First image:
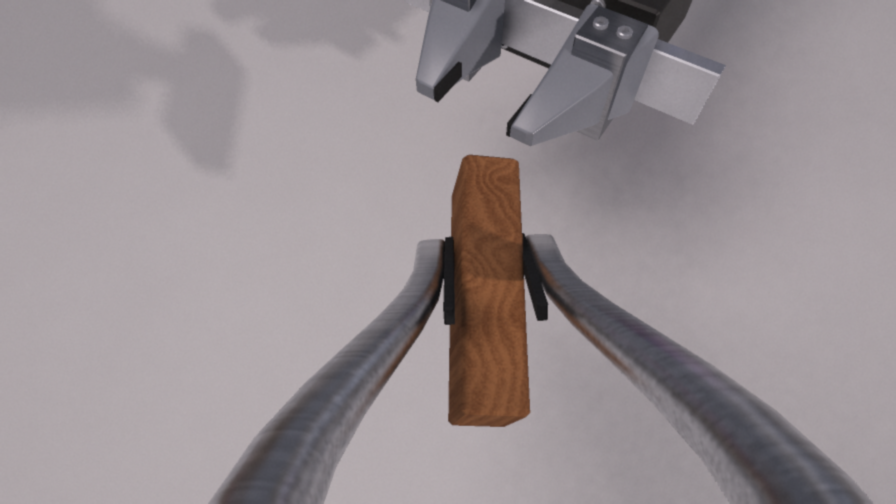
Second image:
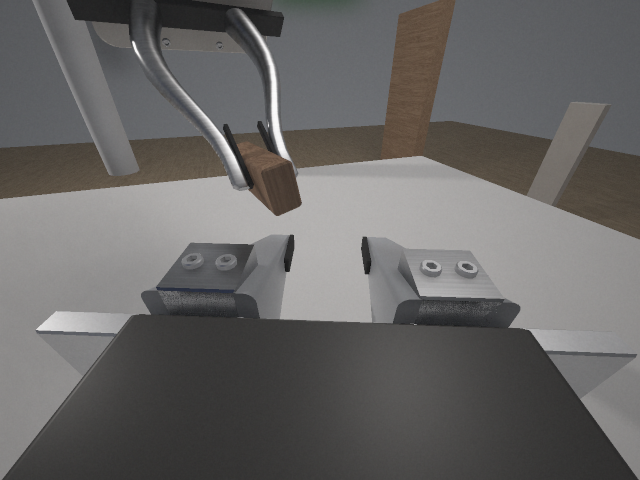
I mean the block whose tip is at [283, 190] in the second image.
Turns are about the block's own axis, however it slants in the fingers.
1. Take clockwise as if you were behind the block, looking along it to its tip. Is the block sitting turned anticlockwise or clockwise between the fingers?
Clockwise
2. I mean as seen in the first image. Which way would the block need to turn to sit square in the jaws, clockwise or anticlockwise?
Anticlockwise
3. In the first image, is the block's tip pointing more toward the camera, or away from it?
Away
